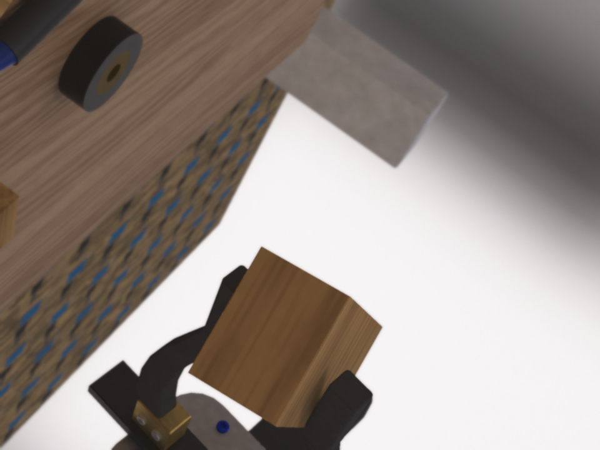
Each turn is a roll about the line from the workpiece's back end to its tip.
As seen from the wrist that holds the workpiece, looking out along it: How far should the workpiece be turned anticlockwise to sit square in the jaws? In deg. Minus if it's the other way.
+14

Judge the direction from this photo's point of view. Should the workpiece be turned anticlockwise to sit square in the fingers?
no
